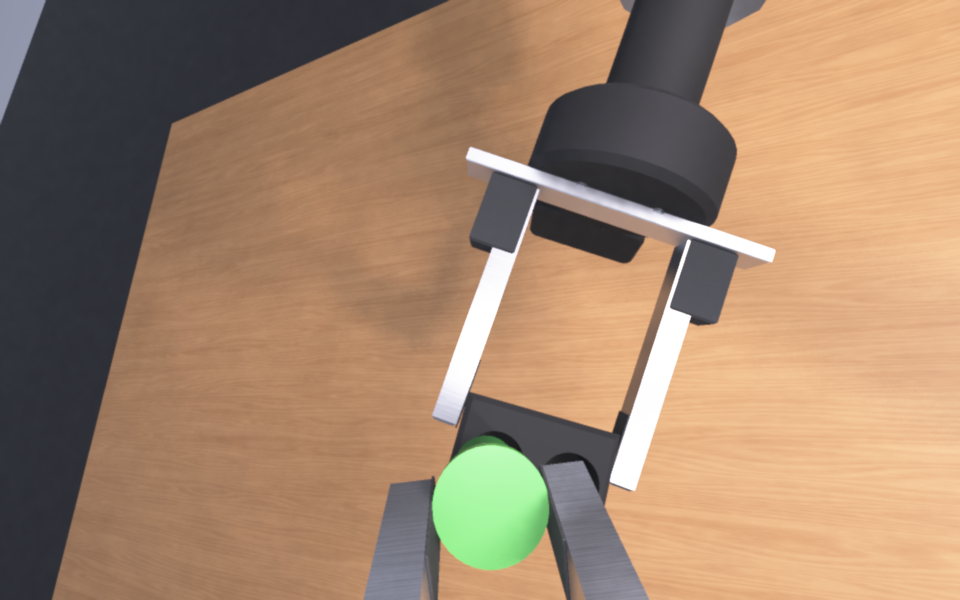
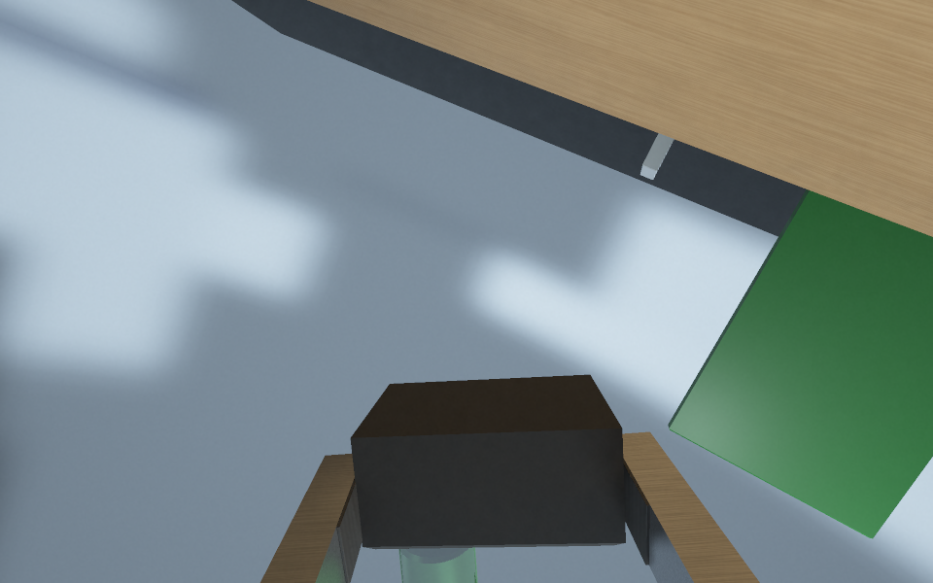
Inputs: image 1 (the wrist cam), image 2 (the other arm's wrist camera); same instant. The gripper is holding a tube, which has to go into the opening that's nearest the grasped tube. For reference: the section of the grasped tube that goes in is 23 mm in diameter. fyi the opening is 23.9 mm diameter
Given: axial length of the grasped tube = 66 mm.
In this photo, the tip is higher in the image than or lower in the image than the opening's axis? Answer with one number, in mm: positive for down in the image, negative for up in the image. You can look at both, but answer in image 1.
0.3
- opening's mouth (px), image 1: [494, 462]
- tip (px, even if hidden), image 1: [485, 467]
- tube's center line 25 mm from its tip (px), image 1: [486, 478]
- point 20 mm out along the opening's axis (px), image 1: [495, 469]
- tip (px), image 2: [436, 534]
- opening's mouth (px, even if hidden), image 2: [443, 499]
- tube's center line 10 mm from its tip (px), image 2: [438, 564]
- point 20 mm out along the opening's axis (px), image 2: [448, 561]
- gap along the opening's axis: 11.9 mm
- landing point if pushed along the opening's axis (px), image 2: [432, 497]
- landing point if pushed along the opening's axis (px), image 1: [484, 463]
